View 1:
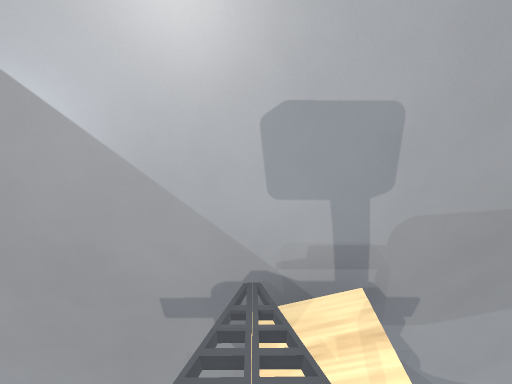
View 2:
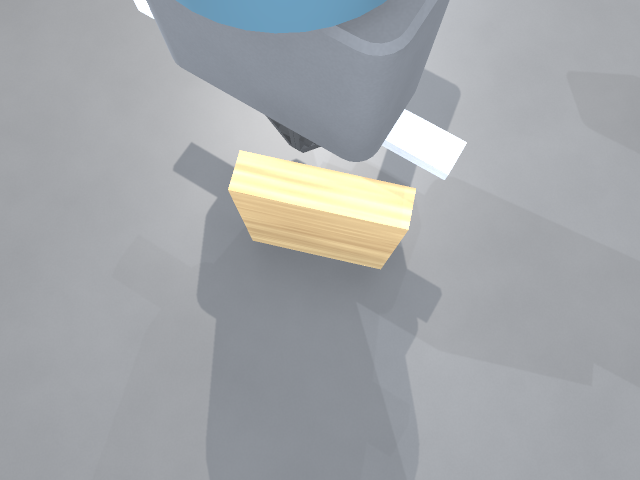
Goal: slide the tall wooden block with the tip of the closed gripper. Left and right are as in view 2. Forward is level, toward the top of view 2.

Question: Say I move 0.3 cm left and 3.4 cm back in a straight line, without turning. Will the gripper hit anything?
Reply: Yes
